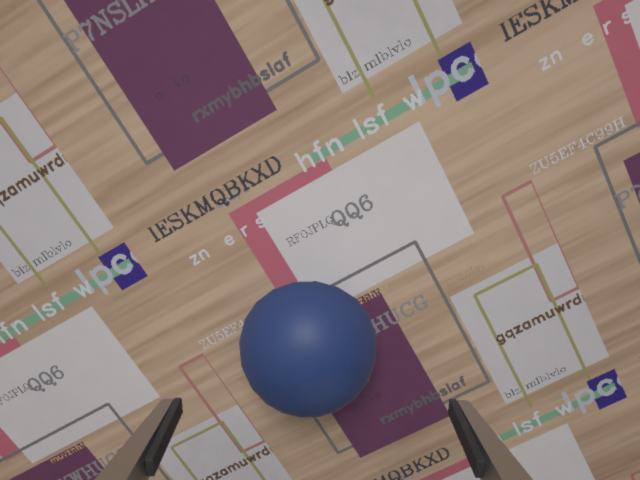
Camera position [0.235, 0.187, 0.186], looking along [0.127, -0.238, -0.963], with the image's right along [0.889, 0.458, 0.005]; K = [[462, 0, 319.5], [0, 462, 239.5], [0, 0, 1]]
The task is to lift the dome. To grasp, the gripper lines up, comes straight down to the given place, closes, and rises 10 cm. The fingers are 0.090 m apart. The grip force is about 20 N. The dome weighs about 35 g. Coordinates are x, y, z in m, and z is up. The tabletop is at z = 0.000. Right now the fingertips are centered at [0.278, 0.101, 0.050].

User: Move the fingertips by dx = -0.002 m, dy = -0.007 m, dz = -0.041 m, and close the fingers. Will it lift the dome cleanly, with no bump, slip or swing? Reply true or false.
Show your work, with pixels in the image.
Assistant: Open fingertips: [199, 356] and [410, 357]
Their height above the table: 0.009 m
Way in: clear.
The fingers overlap it by 0.021 m from their tips.
Width at the pads: 0.056 m
Once gripped, the pads press on it about 20° from head-on.
Weight: about 35 g
Center of mass: [307, 358], 0.001 m horizontally from the middle of where it's gripped
The pads can hold that.
Answer: true
